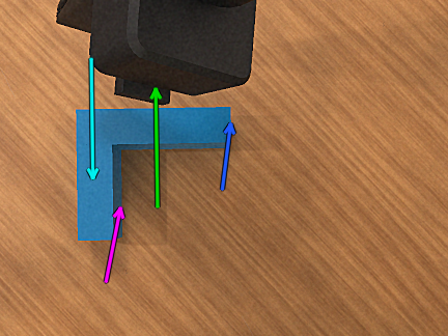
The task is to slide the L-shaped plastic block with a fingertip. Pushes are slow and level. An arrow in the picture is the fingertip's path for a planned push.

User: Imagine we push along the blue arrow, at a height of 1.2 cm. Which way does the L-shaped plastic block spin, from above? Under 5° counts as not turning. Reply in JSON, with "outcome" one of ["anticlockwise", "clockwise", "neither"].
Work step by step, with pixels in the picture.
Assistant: The push goes from (222, 189) to (230, 124).
In the picture, it goes mostly up.
The center of mass is at (135, 153).
The push's line passes right of the center of mass.
Pushing up, right of the center of mass, turns it counterclockwise.
Answer: {"outcome": "anticlockwise"}
